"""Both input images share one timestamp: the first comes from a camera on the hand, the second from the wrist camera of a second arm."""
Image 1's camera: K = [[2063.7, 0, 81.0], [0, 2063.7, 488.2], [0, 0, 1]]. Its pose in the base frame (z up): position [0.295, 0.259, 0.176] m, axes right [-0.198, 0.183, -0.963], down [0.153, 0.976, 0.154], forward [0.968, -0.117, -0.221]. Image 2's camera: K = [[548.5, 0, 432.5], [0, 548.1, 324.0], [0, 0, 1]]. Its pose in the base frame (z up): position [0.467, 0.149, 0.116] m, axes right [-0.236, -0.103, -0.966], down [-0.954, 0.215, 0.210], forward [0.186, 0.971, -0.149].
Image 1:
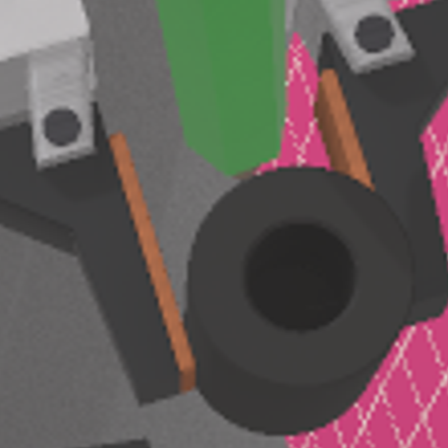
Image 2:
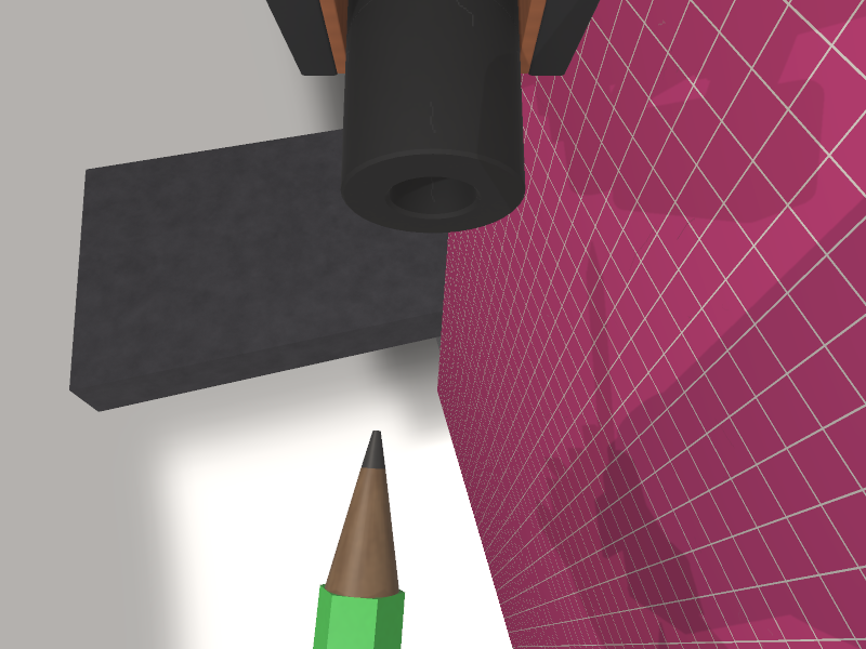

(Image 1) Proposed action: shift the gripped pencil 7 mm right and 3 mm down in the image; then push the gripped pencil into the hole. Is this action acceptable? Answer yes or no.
No. Swing the gripped pencil's back end 4° right, pivoting on its leading end. Then make that move, and push it straight in.
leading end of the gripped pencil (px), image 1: (243, 177)
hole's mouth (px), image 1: (301, 275)
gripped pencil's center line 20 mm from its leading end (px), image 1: (235, 111)
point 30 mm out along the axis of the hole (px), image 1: (324, 204)
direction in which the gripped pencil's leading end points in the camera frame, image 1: [0.11, 0.12, 0.99]
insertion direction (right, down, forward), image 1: [0.04, 0.11, 0.99]
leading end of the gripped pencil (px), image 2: (376, 430)
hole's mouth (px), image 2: (433, 199)
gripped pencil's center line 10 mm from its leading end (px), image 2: (368, 525)
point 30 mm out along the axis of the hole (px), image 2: (433, 432)
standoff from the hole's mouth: 30 mm
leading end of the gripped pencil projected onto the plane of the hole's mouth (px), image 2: (382, 183)
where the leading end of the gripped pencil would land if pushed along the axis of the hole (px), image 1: (231, 252)
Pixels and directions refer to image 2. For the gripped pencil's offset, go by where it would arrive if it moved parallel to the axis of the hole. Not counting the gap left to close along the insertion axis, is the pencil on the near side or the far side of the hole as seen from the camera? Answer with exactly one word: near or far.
near
